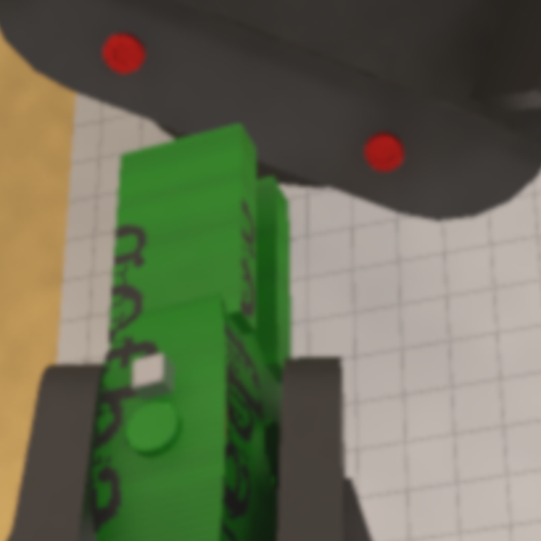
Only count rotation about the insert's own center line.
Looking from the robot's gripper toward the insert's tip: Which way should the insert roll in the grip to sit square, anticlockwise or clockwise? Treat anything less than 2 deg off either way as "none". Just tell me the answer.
clockwise
